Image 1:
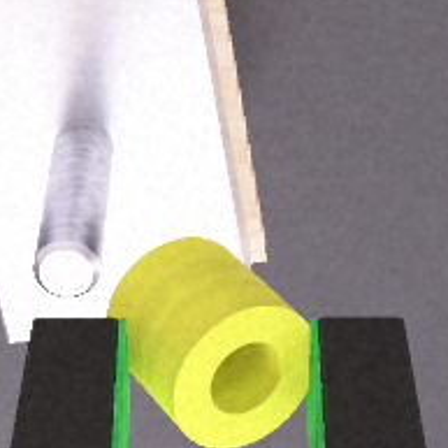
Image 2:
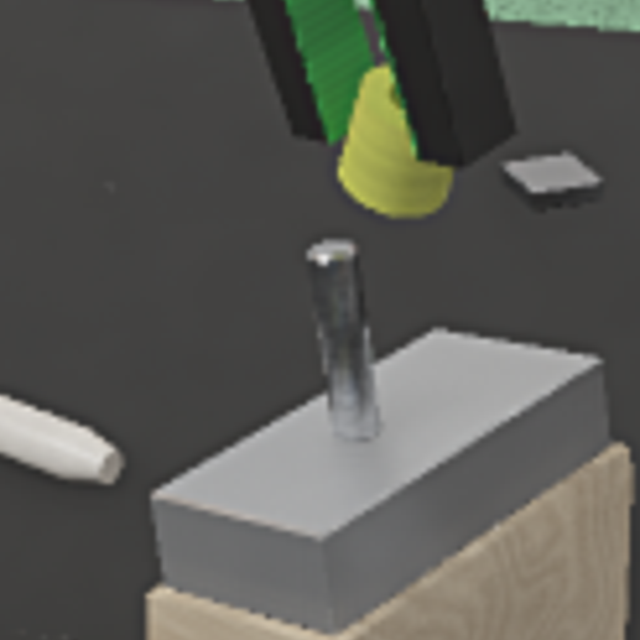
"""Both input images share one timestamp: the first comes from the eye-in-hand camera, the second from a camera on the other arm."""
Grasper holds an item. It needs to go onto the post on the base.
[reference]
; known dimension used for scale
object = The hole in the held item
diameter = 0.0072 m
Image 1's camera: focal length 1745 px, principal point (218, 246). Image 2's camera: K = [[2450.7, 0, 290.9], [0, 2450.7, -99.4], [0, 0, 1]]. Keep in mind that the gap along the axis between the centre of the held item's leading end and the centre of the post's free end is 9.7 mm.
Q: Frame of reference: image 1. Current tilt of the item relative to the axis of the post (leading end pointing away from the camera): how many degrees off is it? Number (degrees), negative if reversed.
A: 4

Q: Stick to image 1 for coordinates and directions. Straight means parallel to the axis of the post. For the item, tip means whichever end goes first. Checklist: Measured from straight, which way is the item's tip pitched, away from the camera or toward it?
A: The tip is pitched 4° away from the camera.

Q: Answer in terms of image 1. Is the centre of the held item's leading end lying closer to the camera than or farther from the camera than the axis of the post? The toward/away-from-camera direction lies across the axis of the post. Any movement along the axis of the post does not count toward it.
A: Closer

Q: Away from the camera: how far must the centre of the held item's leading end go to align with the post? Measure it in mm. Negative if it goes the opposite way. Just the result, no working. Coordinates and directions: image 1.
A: 4

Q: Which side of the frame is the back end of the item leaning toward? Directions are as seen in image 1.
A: Right

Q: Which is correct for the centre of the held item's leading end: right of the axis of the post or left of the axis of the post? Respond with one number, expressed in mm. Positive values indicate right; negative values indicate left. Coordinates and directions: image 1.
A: 10

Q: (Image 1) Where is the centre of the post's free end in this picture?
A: (66, 273)

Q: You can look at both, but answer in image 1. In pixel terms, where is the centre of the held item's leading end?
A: (173, 304)

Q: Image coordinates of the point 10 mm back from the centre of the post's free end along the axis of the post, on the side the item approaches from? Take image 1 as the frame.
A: (58, 332)

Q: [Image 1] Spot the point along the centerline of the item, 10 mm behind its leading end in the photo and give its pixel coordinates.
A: (226, 358)

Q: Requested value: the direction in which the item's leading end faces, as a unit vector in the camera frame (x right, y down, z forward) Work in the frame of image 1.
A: [-0.48, -0.45, 0.75]

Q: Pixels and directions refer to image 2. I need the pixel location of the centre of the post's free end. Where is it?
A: (331, 247)

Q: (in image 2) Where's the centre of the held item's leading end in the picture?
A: (392, 181)

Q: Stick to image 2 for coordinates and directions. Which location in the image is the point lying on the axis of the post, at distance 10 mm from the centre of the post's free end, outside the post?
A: (321, 174)

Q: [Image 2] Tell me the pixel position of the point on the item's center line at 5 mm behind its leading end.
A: (401, 151)

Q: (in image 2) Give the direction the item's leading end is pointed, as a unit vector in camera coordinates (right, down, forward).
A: [-0.20, 0.83, 0.52]

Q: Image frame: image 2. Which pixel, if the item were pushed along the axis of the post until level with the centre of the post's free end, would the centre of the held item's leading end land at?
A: (402, 254)

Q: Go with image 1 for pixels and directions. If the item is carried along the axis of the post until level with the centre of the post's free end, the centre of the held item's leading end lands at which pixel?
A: (176, 248)
